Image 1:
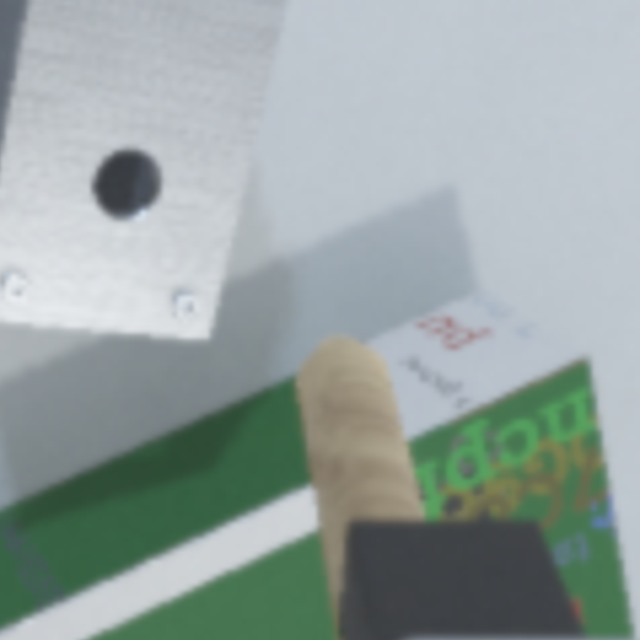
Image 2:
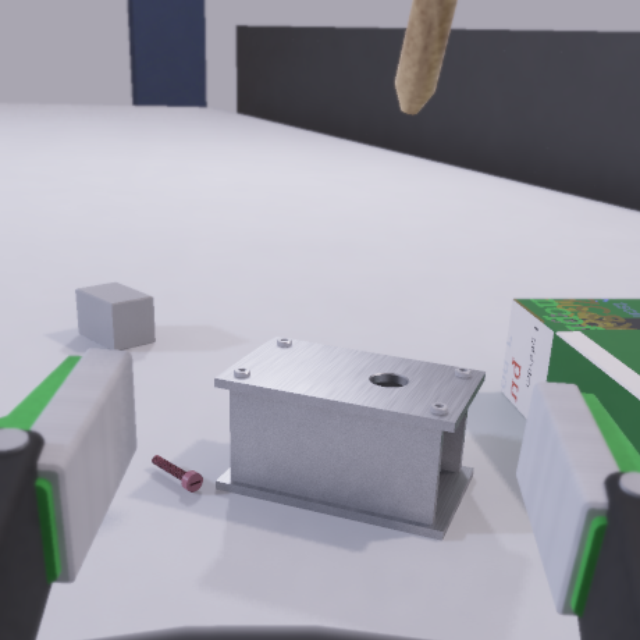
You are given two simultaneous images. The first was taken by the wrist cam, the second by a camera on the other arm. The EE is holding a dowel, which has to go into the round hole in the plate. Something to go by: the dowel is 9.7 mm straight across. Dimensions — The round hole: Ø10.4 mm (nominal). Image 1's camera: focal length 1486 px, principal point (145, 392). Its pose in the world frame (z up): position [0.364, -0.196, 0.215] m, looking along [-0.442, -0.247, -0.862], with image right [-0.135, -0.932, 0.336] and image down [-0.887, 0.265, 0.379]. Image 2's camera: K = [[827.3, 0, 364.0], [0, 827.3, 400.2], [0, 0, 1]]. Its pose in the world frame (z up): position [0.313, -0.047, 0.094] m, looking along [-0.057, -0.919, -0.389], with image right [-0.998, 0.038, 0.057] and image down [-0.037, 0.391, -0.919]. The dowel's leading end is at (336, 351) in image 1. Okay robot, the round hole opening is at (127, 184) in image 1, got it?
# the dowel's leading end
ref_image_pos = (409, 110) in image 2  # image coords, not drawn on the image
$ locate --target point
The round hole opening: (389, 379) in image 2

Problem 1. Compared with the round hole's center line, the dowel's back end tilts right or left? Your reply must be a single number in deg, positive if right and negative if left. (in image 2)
9

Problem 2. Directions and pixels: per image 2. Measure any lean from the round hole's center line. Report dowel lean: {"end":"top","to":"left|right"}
{"end":"top","to":"right"}

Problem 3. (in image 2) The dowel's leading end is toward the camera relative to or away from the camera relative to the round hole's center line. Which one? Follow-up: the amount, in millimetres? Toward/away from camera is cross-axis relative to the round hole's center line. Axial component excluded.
0 mm

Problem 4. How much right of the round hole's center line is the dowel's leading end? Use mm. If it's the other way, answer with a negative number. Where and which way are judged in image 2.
0

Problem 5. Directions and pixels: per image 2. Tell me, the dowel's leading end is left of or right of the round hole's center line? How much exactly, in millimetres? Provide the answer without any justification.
0 mm

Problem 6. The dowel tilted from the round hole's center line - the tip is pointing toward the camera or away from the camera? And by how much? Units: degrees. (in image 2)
away, 20 degrees

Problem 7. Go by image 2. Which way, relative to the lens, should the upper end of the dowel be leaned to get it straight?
Away from the lens
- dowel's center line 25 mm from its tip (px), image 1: (365, 491)
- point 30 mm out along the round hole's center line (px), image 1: (202, 243)
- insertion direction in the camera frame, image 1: [-0.34, -0.38, 0.86]
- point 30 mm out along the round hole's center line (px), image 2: (397, 272)
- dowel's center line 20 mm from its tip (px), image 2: (429, 25)
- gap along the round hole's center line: 70 mm
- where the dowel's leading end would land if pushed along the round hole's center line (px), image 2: (389, 379)
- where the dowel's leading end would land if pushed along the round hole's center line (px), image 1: (127, 185)

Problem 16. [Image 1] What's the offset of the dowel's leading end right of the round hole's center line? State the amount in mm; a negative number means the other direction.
0
